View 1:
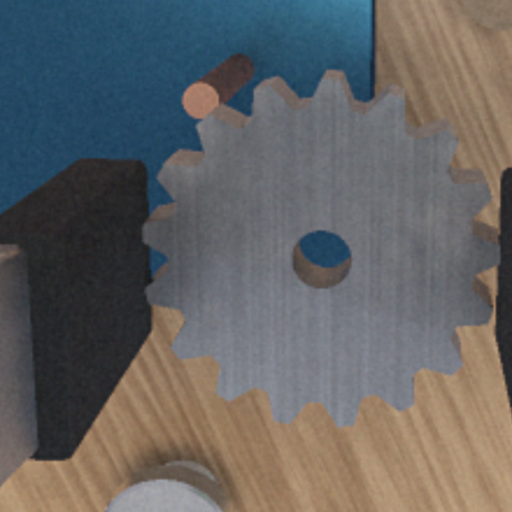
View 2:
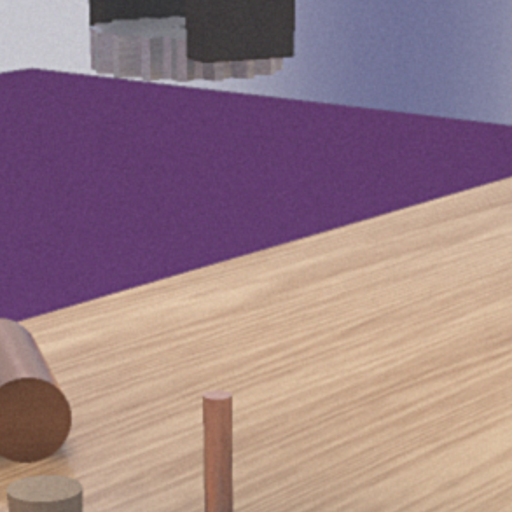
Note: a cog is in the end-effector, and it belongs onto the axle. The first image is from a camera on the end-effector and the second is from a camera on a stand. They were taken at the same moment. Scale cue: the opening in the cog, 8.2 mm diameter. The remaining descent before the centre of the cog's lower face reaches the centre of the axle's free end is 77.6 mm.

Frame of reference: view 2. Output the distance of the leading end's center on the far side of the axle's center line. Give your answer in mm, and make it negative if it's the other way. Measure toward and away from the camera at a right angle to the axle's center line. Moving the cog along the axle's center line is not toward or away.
31.8
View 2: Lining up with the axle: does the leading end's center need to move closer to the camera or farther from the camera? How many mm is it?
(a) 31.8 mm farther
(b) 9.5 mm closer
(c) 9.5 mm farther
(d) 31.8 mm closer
d
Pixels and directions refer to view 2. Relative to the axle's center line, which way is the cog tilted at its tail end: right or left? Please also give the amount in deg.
0°
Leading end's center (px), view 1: [326, 240]
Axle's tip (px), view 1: [201, 101]
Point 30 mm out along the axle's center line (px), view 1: [172, 125]
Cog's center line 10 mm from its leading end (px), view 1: [321, 259]
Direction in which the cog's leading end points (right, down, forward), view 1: [-0.01, -0.24, 0.97]
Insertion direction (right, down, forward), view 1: [-0.01, -0.24, 0.97]
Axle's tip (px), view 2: [217, 394]
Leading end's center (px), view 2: [187, 68]
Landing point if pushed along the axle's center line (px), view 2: [192, 360]
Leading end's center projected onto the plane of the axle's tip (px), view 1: [352, 143]
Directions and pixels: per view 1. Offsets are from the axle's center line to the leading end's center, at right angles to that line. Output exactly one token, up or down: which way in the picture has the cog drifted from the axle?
down
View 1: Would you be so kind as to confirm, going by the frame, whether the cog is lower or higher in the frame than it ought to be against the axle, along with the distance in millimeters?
Lower, 8.9 mm
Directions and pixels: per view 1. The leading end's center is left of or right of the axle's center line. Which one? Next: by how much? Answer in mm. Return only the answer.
31.2 mm right
